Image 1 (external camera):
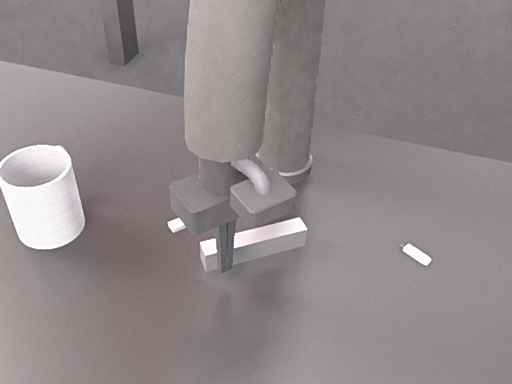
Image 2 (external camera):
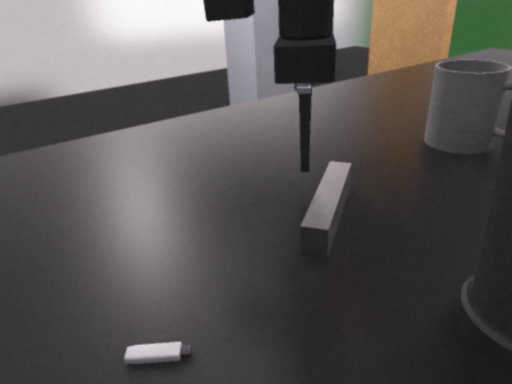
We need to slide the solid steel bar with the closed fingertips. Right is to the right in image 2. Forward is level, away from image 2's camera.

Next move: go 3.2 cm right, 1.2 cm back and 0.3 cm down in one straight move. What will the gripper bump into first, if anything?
The solid steel bar
